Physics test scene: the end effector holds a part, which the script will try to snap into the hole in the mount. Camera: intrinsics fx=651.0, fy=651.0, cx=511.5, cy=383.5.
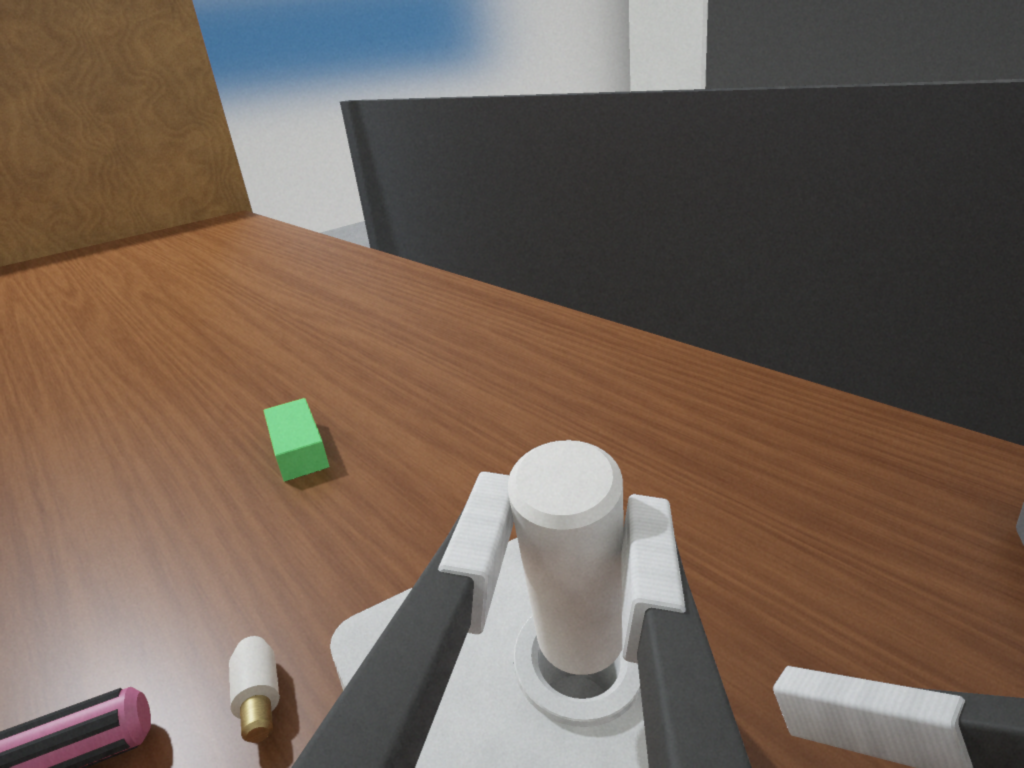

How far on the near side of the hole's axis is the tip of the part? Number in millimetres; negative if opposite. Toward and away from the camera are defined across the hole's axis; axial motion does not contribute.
+5
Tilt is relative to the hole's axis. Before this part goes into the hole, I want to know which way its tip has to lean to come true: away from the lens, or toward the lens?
Toward the lens
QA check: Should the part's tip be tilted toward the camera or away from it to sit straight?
The tip should be tilted 6° toward the camera.
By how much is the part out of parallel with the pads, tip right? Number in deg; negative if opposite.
+9
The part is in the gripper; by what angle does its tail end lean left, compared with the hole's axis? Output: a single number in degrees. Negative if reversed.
+5
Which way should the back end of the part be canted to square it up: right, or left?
It should be canted right.
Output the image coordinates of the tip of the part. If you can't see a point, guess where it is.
(581, 634)
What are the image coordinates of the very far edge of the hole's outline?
(581, 619)
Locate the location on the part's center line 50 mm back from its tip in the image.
(569, 525)
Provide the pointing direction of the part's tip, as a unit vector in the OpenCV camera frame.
[0.12, 0.75, 0.65]
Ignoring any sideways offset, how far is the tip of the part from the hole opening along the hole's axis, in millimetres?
18 mm
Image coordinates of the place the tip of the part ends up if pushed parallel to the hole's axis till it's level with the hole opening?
(578, 669)
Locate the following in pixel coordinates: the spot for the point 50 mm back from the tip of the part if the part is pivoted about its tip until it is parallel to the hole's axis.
(590, 509)
